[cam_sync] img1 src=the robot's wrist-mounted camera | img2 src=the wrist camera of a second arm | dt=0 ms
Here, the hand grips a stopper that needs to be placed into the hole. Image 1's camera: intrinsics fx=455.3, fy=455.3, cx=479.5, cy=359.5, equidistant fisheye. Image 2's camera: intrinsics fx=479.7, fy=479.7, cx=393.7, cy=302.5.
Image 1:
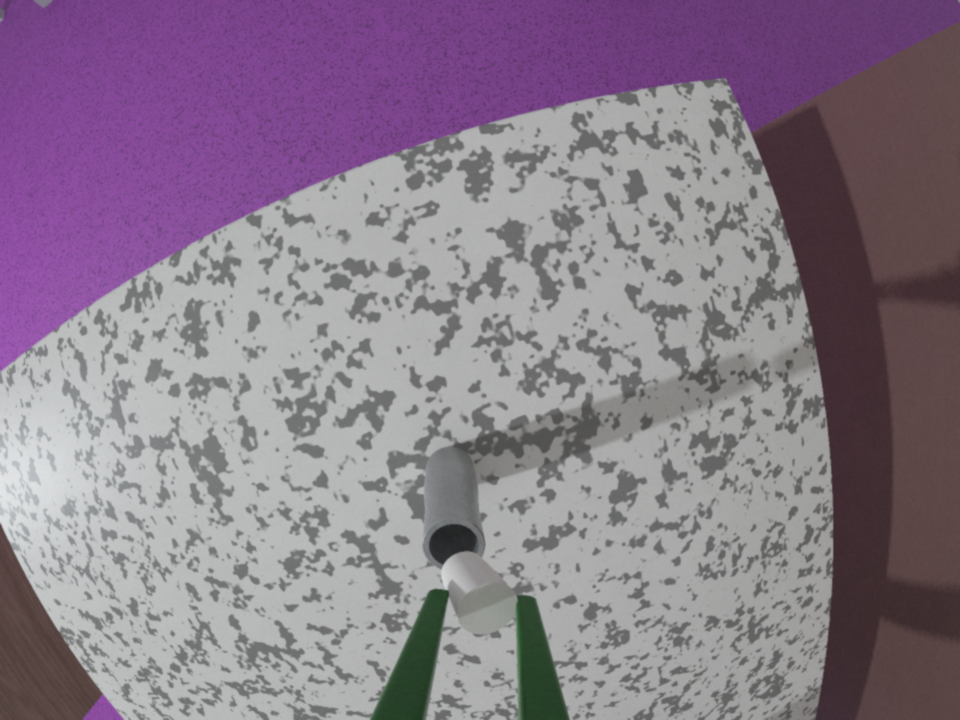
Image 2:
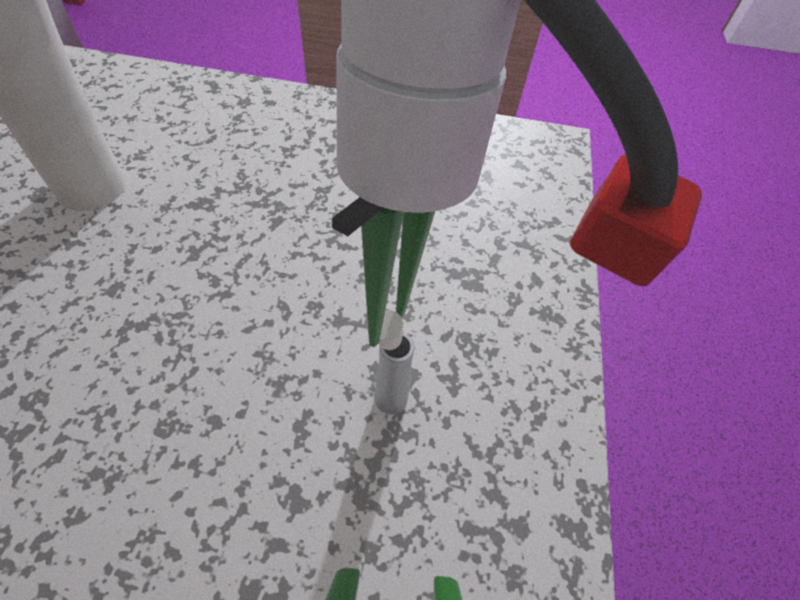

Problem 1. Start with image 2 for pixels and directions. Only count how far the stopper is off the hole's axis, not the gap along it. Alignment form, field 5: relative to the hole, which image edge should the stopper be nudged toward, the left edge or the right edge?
Right edge
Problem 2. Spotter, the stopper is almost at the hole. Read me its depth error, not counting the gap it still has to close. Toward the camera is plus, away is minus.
+1 mm
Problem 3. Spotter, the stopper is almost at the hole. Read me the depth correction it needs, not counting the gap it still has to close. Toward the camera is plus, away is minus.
-1 mm
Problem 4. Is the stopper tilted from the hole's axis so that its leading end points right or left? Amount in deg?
4 degrees right
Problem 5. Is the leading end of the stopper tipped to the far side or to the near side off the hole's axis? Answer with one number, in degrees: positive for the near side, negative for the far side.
-14
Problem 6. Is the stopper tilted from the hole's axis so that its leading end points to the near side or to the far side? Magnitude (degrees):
14 degrees to the far side
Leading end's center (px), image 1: (463, 571)
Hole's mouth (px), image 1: (453, 545)
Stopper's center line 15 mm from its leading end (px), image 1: (476, 591)
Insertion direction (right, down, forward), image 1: [-0.08, -0.09, 0.99]
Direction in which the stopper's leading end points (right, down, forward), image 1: [-0.31, -0.03, 0.95]
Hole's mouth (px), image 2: (396, 346)
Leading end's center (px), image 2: (389, 337)
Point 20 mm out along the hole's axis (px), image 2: (398, 331)
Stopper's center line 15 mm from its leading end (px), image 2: (388, 330)
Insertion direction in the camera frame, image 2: [-0.05, 0.56, 0.83]
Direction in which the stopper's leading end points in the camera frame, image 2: [0.04, 0.36, 0.93]
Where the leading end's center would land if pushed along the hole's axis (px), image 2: (388, 346)
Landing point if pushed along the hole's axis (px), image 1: (462, 556)
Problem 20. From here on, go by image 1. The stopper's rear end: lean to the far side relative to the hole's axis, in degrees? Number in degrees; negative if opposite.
-2
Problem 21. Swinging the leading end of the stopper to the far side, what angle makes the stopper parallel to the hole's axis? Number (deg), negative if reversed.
-2
